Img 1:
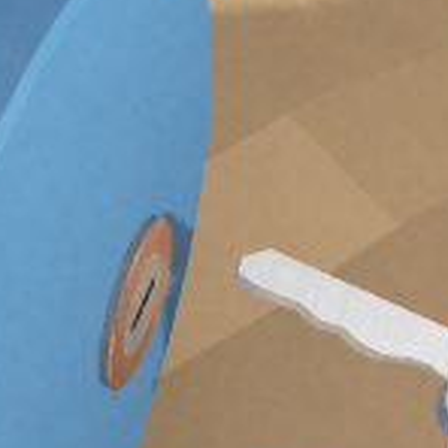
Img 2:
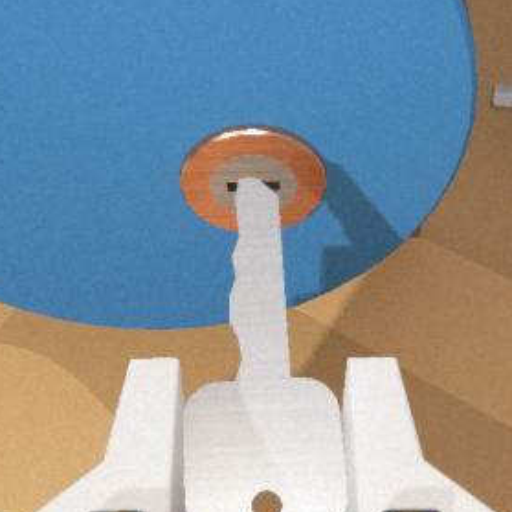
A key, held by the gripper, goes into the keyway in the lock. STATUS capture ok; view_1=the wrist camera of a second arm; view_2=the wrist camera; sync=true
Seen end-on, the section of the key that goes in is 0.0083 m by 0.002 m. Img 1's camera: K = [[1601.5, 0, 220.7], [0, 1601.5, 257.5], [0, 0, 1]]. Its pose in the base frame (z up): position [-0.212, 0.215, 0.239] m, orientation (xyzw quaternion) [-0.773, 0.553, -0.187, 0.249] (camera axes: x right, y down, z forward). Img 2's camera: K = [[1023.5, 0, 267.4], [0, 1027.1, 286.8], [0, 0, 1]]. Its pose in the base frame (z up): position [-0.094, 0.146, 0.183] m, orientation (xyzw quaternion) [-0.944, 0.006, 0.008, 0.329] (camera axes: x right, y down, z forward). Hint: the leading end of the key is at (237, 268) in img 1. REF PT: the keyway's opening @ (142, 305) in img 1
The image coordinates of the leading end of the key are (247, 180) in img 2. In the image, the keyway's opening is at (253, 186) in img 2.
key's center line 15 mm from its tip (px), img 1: (345, 316)
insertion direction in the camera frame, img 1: [-0.95, -0.26, 0.18]
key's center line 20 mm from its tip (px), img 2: (255, 313)
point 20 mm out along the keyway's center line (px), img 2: (253, 282)
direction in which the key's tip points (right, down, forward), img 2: [-0.06, -0.94, 0.34]
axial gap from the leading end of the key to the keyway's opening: 13.2 mm
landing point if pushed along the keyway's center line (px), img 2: (248, 118)
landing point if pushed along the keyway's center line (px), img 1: (138, 240)
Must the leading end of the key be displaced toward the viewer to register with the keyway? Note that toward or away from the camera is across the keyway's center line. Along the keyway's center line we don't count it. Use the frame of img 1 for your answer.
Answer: no
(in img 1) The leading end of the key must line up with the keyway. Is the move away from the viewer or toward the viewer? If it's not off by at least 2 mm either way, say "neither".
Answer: away
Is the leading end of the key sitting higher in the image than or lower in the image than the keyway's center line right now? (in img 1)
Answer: higher
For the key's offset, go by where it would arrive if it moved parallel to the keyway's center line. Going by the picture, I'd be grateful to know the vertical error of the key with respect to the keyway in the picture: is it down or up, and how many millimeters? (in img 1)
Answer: Up, 7.9 mm
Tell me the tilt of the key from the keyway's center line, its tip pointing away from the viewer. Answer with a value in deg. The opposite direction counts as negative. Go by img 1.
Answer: -17
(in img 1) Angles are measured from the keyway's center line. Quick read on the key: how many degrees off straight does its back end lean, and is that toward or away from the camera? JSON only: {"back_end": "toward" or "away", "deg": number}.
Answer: {"back_end": "away", "deg": 17}
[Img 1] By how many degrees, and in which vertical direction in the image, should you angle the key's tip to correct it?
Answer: 8° down
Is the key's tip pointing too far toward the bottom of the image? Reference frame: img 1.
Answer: No
